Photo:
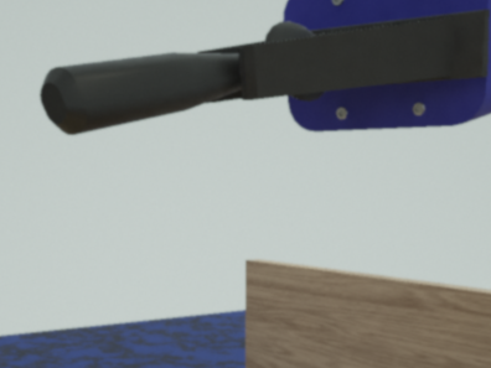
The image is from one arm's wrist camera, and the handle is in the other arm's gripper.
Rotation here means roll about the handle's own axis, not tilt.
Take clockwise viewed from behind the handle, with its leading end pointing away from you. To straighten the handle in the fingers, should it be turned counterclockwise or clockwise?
counterclockwise
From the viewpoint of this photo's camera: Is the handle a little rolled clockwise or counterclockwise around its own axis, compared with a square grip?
counterclockwise
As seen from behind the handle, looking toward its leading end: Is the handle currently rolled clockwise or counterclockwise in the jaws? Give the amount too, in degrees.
20 degrees clockwise
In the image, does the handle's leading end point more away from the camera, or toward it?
toward
